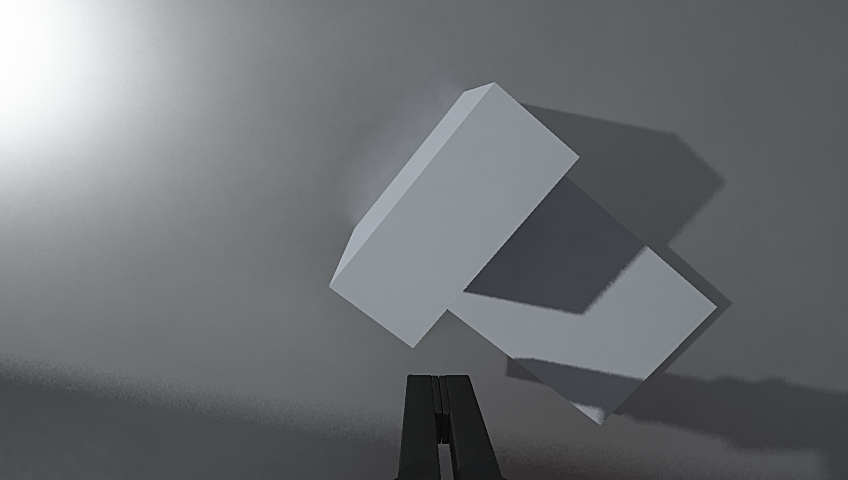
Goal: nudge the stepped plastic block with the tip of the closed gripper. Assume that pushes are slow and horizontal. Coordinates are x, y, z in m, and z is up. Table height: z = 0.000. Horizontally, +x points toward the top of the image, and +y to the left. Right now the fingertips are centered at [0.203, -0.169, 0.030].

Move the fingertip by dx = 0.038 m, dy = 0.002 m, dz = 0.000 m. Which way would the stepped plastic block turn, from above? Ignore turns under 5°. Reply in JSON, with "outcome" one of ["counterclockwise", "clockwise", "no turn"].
{"outcome": "clockwise"}

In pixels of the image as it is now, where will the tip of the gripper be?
[431, 260]

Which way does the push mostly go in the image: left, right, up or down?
up

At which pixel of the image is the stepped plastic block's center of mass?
[493, 238]

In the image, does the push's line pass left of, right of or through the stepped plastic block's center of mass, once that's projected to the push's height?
Left of it

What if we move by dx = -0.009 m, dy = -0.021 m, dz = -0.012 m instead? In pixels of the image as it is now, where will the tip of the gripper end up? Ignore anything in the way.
[503, 394]
